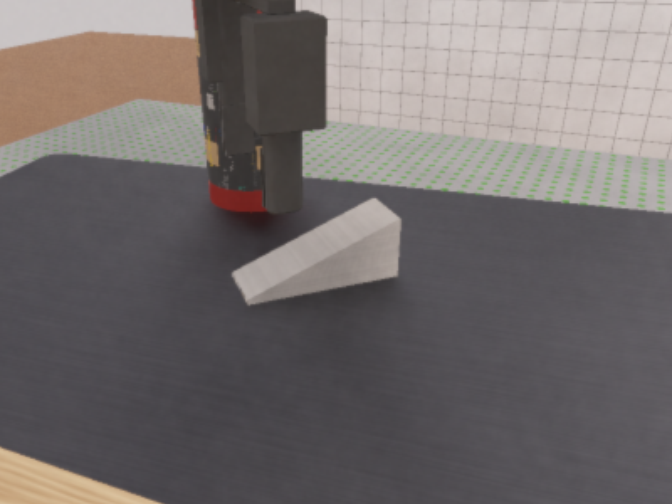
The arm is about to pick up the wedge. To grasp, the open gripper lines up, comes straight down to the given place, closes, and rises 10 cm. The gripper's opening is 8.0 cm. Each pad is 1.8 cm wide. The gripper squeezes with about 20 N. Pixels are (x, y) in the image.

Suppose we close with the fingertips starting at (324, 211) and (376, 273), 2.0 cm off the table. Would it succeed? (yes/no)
yes
